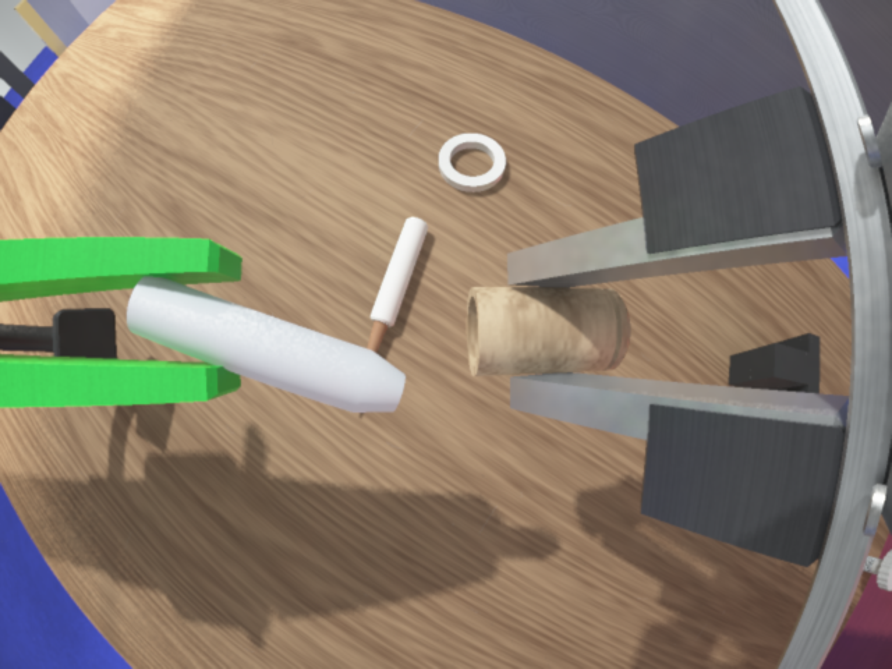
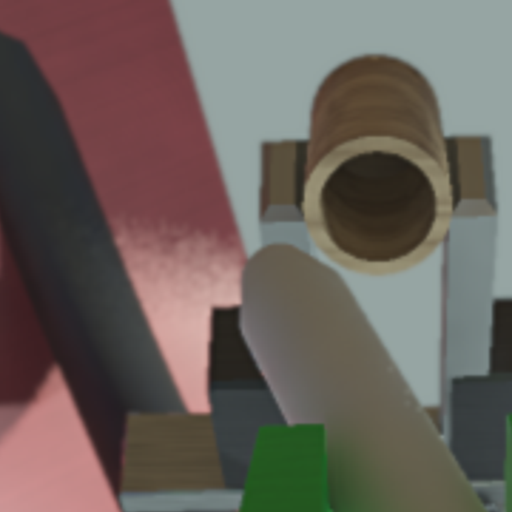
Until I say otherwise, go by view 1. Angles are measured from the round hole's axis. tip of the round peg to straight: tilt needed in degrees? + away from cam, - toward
-11.1°

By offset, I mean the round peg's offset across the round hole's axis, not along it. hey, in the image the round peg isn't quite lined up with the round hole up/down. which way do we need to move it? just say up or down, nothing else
up

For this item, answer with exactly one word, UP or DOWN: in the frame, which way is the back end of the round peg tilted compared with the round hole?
UP

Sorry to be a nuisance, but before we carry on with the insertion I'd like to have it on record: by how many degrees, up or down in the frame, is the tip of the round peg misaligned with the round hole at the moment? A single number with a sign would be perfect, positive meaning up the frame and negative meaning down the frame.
-19.0°

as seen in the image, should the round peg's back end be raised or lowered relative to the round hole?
it should be lowered.
